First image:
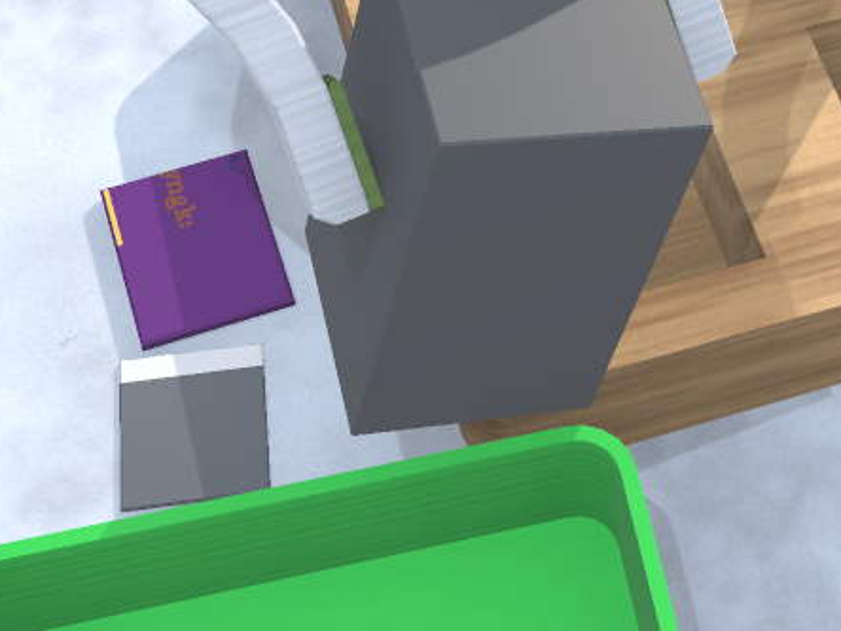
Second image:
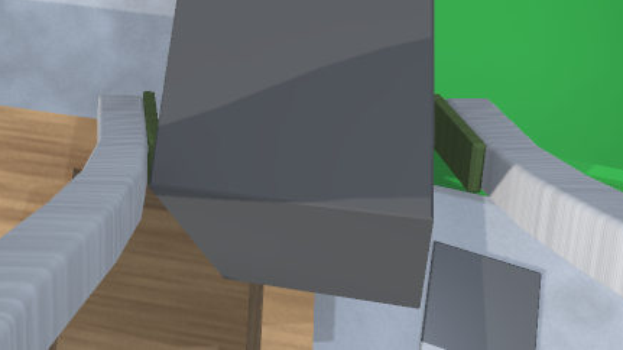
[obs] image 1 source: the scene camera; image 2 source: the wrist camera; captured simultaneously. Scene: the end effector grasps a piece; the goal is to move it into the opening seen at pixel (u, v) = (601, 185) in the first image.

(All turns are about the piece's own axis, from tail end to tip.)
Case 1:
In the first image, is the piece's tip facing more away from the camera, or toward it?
Away

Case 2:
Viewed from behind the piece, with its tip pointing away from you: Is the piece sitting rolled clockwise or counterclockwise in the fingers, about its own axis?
Clockwise
